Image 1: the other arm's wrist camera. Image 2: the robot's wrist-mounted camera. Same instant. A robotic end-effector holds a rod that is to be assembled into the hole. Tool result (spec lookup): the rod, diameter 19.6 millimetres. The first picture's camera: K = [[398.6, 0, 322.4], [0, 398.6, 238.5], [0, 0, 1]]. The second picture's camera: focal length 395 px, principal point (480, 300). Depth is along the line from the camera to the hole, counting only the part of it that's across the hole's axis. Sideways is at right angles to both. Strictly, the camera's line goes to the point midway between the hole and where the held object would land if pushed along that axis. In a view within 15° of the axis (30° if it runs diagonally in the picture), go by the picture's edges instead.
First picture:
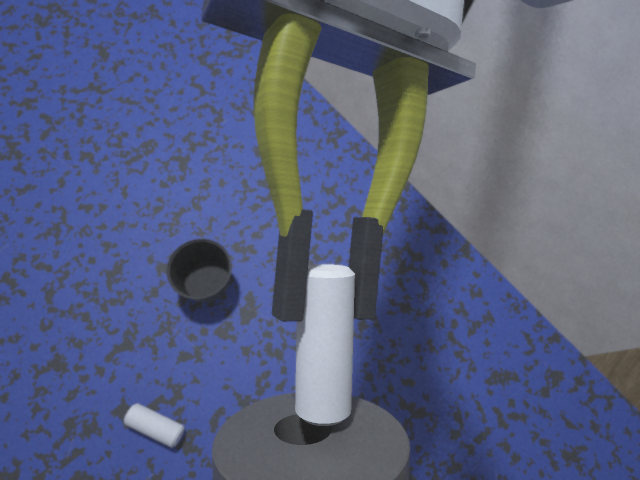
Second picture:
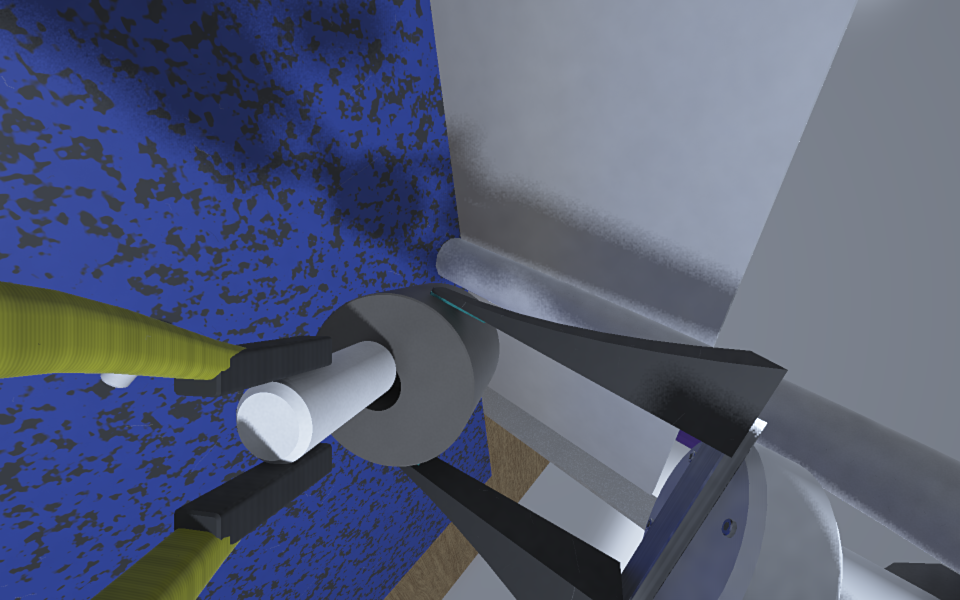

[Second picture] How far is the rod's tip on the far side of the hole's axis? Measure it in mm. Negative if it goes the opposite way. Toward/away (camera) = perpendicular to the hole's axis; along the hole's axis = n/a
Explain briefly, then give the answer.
The second picture: leading end at (371, 367), hole at (375, 384)
The first picture: leading end at (323, 413), hole at (303, 428)
Let g be the gap along the axis, d the offset away from the second picture's camera, and s the offset downward in the second picture
s ≈ -5.8 mm
In the second picture it looks -2.2 mm out along the axis: 0.52 g + 0.85 d + 0.03 s = -2.2
In the first picture it looks 4.4 mm out along the axis: 0.87 g + 0.26 d - 0.41 s = 4.4
Solving: g = 3.7 mm, d = -4.7 mm
Final answer: -4.7
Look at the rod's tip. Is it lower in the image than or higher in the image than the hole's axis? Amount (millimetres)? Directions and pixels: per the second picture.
higher, 5.8 mm
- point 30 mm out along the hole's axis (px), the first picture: (303, 342)
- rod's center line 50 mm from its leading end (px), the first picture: (326, 272)
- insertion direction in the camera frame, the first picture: [0.00, 1.00, 0.07]
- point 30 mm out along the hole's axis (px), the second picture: (328, 417)
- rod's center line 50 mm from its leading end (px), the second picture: (272, 423)
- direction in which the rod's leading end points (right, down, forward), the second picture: [0.18, -0.09, 0.98]
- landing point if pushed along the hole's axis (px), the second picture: (376, 364)
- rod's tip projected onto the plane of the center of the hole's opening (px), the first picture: (323, 424)
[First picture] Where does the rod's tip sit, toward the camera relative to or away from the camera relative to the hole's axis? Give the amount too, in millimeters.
away, 2.6 mm
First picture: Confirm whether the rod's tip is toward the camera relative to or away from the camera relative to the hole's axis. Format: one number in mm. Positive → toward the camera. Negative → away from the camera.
-2.6
